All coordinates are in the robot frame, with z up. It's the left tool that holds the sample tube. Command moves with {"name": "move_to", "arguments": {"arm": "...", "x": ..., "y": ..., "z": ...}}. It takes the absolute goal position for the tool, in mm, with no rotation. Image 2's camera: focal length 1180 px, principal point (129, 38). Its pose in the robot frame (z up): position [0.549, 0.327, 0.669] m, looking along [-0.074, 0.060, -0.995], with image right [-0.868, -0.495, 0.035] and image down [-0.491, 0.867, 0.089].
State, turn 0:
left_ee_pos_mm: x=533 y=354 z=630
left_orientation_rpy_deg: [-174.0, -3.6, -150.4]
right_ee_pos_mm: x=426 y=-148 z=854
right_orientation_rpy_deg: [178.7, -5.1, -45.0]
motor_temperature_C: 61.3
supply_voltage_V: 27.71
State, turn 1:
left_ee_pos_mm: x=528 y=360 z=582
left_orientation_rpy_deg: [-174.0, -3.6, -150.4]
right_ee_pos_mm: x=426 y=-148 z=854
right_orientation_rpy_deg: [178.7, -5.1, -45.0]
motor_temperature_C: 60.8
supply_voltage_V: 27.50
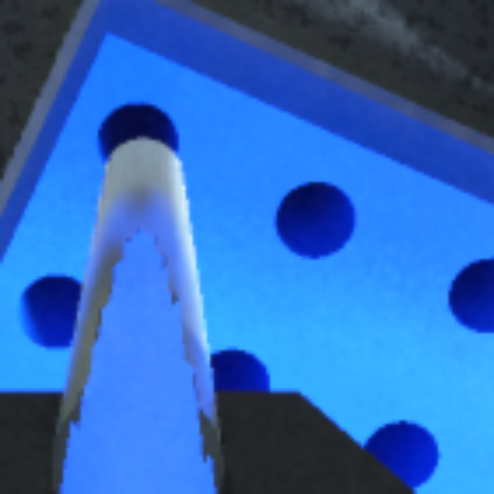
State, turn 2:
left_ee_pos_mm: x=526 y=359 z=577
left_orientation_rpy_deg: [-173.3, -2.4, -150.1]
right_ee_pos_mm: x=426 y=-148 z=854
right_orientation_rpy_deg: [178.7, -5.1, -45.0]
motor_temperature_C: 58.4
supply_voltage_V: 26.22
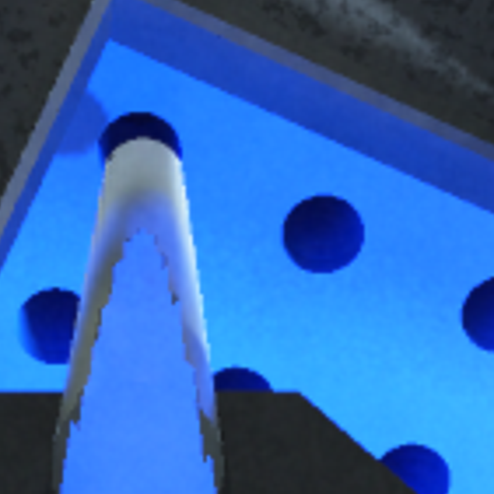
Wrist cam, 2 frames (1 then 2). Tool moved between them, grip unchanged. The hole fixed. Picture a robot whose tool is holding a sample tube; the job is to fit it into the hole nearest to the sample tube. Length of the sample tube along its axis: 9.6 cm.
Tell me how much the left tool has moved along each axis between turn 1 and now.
x=-2 y=-1 z=-5
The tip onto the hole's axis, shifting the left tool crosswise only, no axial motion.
{"name": "move_to", "arguments": {"arm": "left", "x": 527, "y": 358, "z": 577}}
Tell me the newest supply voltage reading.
26.22 V
